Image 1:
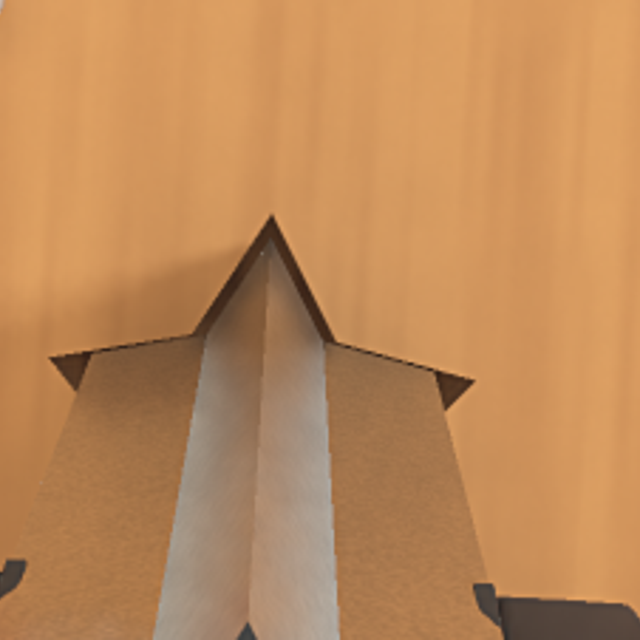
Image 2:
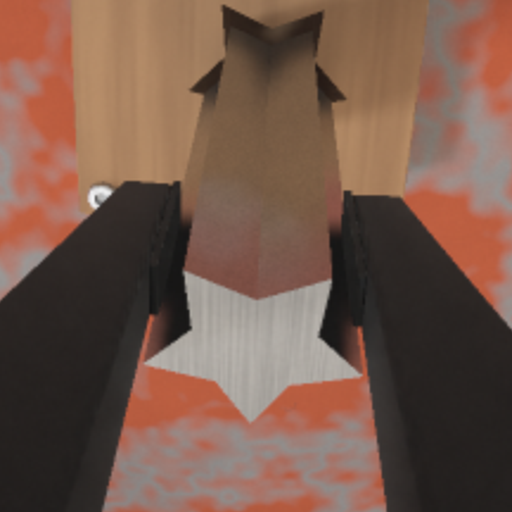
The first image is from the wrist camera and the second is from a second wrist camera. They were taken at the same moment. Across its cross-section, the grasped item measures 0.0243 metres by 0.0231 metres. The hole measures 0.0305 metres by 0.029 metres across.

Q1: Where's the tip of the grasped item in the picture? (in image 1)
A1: (260, 418)
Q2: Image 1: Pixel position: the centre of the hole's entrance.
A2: (258, 439)
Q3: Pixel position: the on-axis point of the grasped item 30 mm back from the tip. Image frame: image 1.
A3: (251, 566)
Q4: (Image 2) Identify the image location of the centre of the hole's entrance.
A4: (269, 72)
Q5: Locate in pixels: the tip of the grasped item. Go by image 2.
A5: (268, 79)
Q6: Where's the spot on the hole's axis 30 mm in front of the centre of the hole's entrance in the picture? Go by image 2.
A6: (265, 149)
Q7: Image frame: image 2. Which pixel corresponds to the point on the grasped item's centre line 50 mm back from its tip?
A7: (260, 232)
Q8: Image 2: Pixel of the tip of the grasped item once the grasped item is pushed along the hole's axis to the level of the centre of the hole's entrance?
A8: (268, 79)
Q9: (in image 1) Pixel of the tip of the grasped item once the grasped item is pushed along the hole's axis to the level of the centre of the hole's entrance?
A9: (260, 417)
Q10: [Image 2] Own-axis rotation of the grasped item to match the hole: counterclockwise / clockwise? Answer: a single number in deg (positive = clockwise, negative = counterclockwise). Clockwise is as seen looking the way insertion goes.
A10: 0
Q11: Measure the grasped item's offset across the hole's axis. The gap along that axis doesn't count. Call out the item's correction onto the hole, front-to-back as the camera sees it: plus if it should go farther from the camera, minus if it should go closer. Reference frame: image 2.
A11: -1.5 mm
